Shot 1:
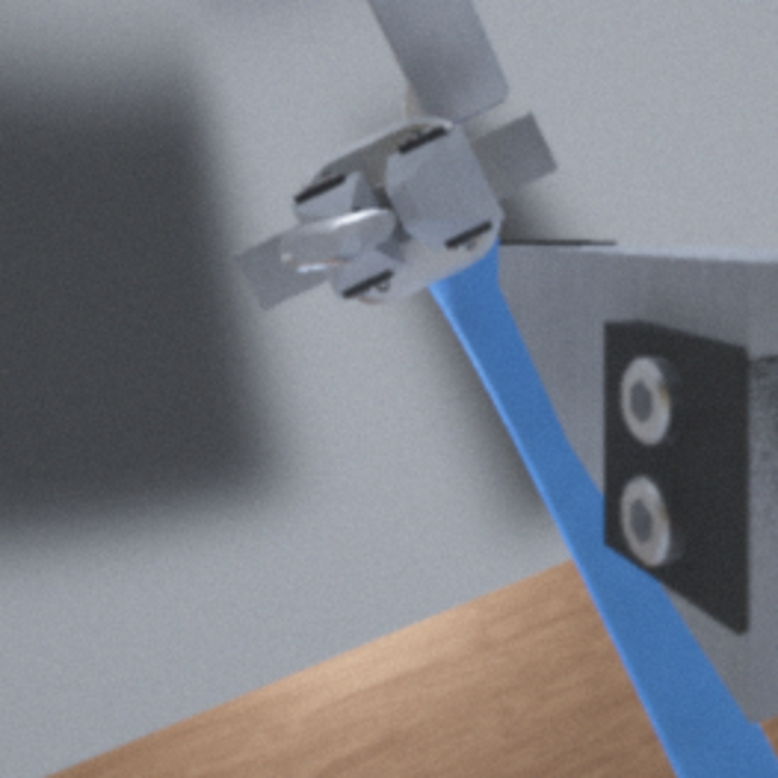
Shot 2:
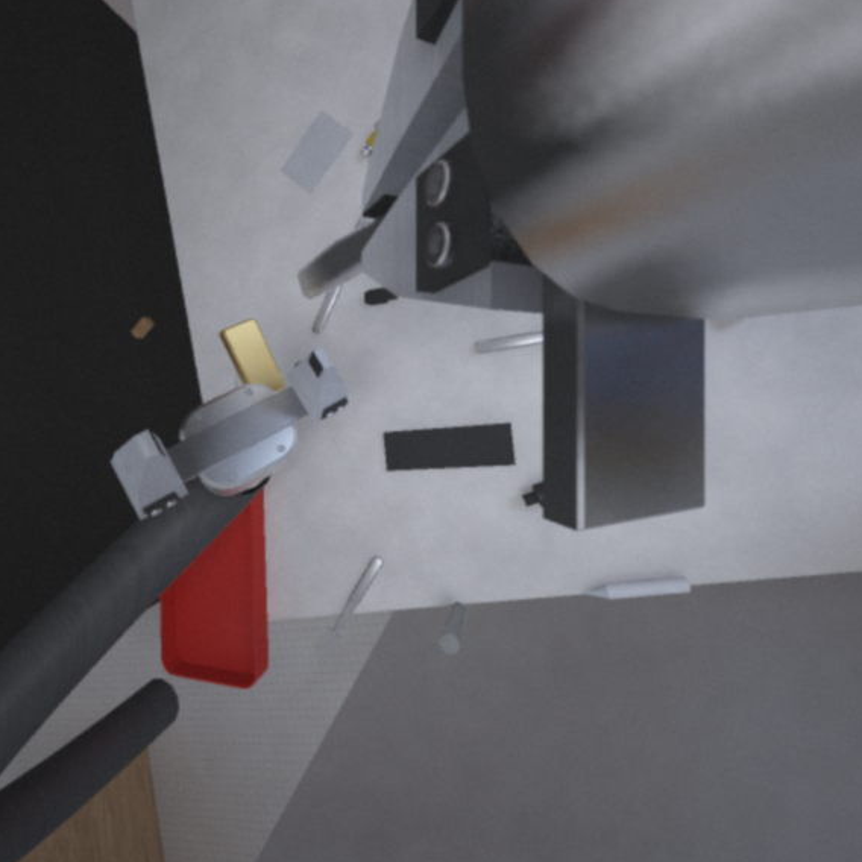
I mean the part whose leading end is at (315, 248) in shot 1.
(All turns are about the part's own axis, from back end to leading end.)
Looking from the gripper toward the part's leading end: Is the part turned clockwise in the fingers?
No

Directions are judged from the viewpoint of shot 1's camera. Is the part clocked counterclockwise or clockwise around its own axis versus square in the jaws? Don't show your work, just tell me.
Clockwise

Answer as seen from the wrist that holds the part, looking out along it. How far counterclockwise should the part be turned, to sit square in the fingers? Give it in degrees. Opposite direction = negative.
-17

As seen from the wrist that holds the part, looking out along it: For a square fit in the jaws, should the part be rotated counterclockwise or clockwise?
Clockwise
